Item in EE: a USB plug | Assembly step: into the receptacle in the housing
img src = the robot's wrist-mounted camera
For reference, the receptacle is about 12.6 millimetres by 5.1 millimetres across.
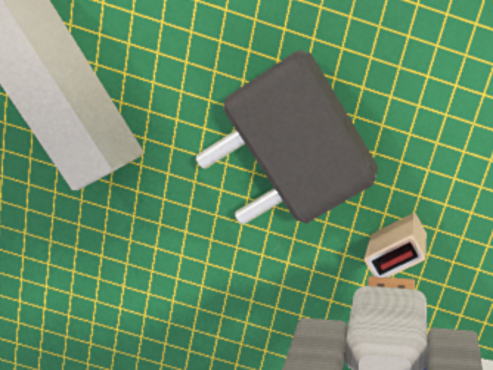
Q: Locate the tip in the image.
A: (391, 285)
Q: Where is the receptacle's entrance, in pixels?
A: (394, 258)
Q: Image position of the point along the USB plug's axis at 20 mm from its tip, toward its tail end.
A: (388, 318)
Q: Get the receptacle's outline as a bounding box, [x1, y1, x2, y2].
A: [370, 241, 419, 276]
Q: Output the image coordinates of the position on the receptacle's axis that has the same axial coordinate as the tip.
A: (391, 277)
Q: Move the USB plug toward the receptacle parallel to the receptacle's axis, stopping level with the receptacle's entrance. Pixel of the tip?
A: (394, 266)
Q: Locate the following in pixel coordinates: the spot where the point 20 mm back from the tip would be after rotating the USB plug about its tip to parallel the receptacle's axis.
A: (386, 316)
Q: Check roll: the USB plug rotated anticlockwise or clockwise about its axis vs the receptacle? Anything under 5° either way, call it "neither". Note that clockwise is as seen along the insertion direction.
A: clockwise
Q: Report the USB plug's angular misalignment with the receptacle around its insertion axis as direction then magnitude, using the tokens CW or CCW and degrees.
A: CW 32.5
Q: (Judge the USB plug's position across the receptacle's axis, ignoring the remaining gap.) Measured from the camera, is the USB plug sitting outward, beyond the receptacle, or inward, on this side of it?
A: Outward
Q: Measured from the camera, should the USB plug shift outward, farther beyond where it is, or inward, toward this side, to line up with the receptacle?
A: Inward
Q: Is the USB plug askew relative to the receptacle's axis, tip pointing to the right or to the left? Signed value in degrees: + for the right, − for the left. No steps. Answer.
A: -1.8
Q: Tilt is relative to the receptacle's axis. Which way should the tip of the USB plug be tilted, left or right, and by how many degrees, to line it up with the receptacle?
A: Right, 1.8 degrees
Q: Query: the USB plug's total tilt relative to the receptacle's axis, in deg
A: 2.1
